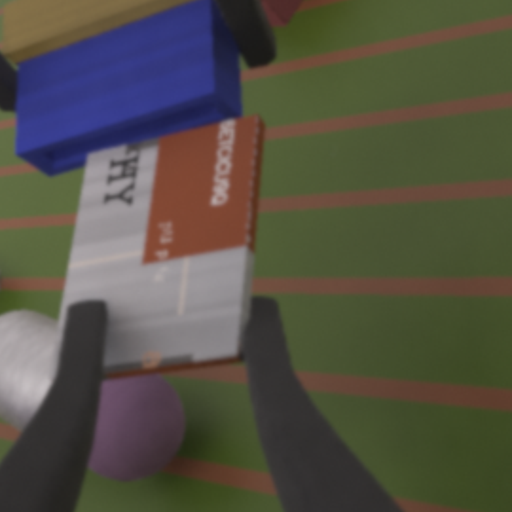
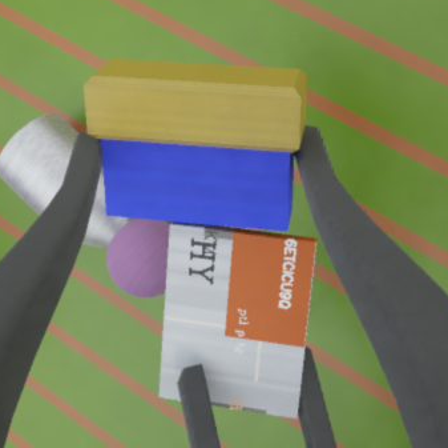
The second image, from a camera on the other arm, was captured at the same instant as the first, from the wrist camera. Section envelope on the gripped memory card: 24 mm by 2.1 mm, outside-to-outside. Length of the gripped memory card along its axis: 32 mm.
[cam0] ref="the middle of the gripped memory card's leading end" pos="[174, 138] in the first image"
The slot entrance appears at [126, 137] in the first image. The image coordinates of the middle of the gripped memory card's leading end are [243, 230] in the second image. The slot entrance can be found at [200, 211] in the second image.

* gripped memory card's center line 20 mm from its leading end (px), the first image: [155, 278]
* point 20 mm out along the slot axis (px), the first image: [128, 282]
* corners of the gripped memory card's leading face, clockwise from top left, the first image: [88, 153], [258, 112], [265, 122], [97, 162]
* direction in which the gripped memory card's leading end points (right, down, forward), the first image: [0.09, -0.88, 0.47]
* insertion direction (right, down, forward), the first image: [-0.04, -0.94, 0.35]
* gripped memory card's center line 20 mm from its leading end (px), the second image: [233, 341]
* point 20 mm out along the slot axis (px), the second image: [202, 313]
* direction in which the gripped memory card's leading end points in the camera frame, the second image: [0.08, -0.97, -0.23]
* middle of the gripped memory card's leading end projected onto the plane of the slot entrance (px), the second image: [243, 217]
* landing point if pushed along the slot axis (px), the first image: [173, 120]
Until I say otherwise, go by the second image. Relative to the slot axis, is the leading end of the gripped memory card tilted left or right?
right
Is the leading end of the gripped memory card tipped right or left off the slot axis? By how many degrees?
right, 5 degrees
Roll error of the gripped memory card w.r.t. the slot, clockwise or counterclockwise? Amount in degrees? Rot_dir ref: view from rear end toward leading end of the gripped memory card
clockwise, 1 degree
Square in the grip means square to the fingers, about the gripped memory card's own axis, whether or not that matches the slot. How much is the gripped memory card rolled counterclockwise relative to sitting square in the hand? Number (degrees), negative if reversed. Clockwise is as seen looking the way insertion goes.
28
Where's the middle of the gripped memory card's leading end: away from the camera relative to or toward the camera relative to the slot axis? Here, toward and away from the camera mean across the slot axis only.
toward
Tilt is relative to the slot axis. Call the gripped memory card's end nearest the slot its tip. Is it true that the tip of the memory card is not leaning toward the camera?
Yes
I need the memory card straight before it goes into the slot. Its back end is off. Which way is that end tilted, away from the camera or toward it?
Toward the camera.
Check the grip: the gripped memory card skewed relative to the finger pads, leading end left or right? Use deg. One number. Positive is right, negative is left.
8
